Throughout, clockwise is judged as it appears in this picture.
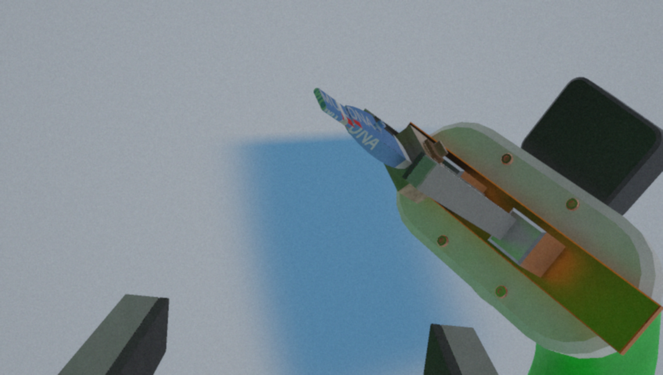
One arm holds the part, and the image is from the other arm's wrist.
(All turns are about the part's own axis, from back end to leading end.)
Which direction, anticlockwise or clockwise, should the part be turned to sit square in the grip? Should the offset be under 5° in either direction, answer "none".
Anticlockwise
